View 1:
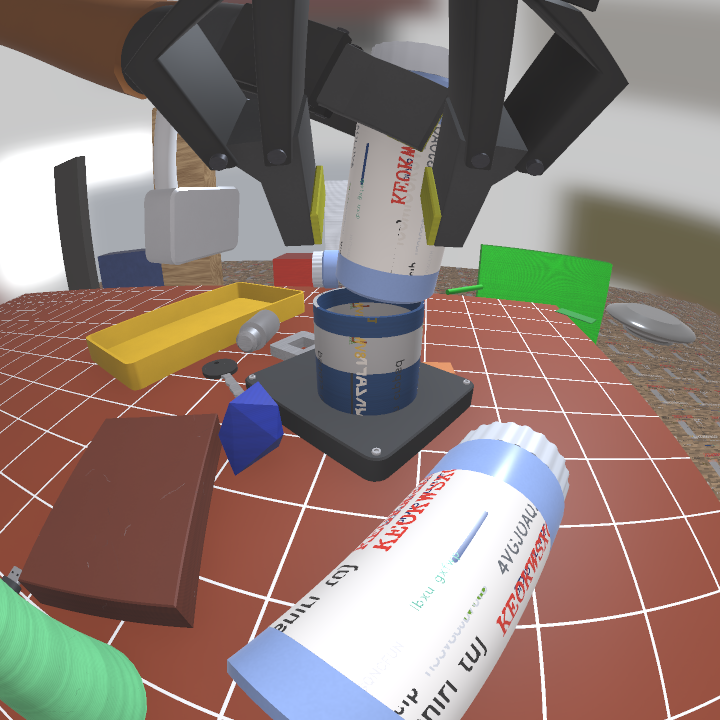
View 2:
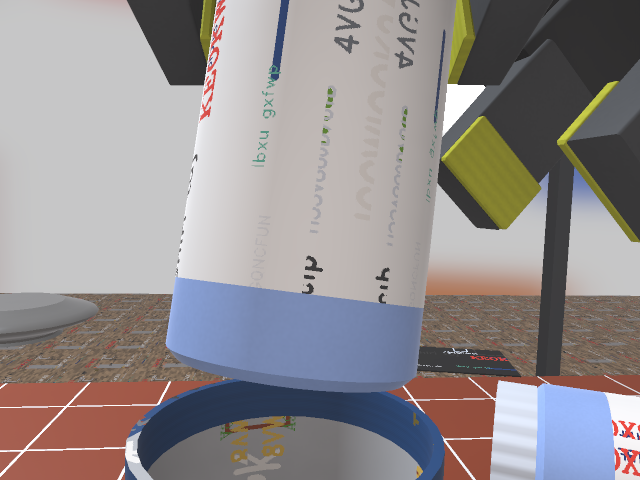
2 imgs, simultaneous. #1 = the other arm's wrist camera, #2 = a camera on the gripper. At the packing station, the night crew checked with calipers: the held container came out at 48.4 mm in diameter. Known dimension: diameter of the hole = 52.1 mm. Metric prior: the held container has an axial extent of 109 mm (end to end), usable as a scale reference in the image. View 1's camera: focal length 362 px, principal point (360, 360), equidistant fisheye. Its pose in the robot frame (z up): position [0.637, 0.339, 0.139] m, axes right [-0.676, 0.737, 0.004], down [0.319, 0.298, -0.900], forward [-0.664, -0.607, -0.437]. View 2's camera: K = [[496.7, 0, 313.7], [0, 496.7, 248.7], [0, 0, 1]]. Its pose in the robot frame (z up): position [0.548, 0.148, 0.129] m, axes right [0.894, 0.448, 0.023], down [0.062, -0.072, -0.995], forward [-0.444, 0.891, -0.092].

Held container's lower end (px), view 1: (384, 283)
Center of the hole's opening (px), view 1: (368, 299)
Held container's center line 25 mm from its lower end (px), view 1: (393, 234)
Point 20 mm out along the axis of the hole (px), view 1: (369, 260)
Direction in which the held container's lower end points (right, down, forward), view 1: [-0.15, 0.82, 0.56]
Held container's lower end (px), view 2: (290, 365)
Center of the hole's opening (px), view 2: (287, 427)
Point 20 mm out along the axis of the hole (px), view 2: (289, 319)
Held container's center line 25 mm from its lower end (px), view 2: (306, 240)
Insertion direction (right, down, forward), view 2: [-0.02, 1.00, 0.09]
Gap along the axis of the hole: 9 mm
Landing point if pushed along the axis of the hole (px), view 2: (290, 409)
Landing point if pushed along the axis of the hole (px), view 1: (384, 300)
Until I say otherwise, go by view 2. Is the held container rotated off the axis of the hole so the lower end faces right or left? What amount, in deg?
6° left
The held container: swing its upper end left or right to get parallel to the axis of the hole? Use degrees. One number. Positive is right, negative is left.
-6
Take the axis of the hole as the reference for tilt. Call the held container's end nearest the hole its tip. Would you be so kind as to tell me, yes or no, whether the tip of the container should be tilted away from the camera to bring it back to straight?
Yes
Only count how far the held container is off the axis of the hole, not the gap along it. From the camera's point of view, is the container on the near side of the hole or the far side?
The far side.
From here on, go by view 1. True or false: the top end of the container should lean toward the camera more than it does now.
False
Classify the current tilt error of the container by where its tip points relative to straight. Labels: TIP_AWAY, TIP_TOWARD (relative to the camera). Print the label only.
TIP_AWAY
